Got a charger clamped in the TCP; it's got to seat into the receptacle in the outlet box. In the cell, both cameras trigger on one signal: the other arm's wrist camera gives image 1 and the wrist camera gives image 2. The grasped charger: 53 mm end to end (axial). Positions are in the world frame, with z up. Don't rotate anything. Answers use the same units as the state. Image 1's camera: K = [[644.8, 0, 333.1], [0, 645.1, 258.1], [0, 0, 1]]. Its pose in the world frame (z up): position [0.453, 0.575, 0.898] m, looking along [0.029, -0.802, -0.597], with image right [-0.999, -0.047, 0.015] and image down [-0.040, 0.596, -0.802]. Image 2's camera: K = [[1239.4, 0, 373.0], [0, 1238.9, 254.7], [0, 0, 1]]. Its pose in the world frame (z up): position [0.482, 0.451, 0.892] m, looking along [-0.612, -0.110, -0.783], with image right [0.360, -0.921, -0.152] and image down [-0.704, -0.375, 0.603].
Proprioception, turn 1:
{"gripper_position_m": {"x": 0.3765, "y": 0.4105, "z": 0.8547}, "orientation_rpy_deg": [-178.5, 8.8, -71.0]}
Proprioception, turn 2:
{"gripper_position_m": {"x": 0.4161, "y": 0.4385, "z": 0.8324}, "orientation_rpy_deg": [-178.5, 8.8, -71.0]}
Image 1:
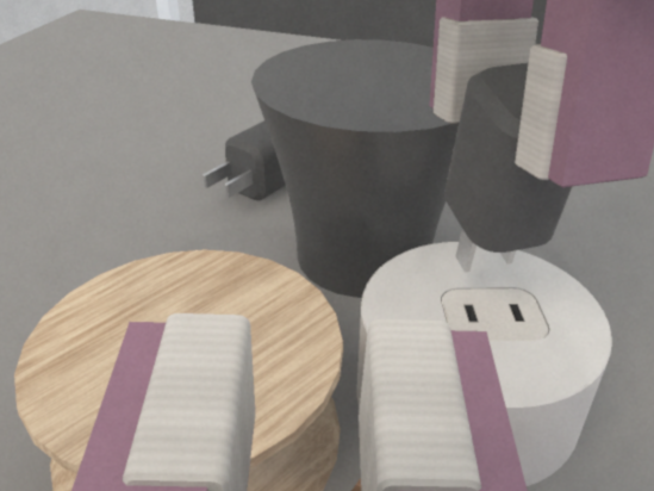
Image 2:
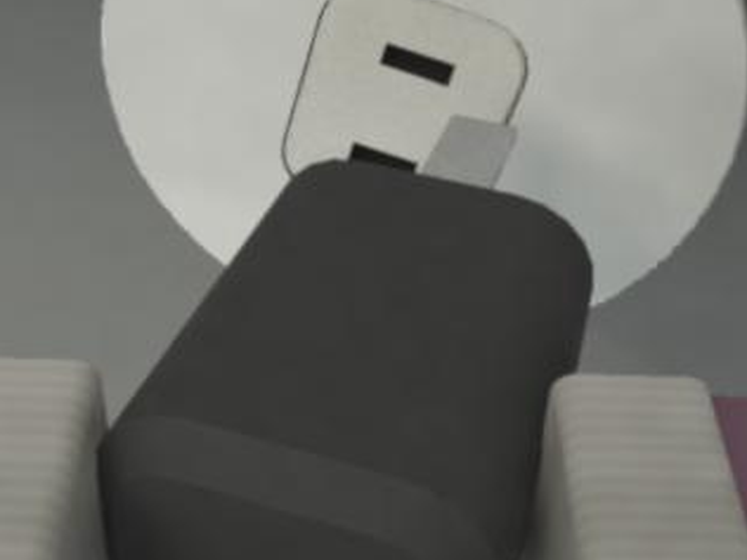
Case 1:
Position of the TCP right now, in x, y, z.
{"x": 0.4161, "y": 0.4385, "z": 0.8324}

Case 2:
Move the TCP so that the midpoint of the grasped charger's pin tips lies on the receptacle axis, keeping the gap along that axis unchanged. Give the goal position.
{"x": 0.4127, "y": 0.4472, "z": 0.8324}

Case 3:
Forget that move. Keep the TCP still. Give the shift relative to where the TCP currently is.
{"x": 0.0000, "y": 0.0000, "z": 0.0000}
